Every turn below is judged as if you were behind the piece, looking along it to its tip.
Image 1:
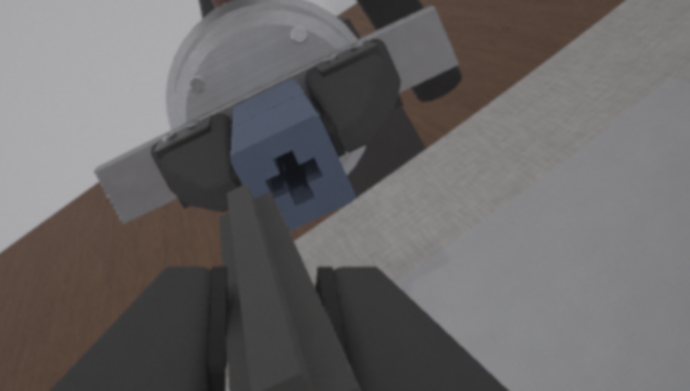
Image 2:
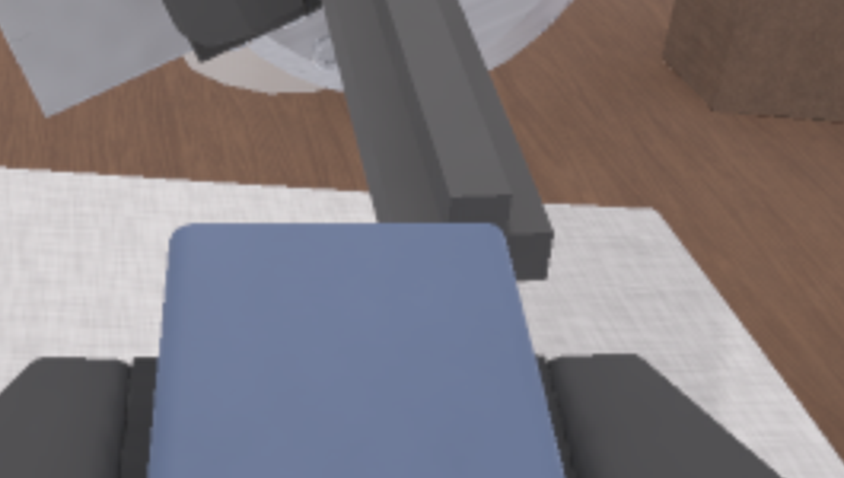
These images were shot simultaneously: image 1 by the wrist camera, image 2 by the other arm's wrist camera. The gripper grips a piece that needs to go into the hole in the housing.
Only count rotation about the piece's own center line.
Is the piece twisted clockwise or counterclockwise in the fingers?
Counterclockwise

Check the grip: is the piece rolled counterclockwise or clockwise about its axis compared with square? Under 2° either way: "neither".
Counterclockwise
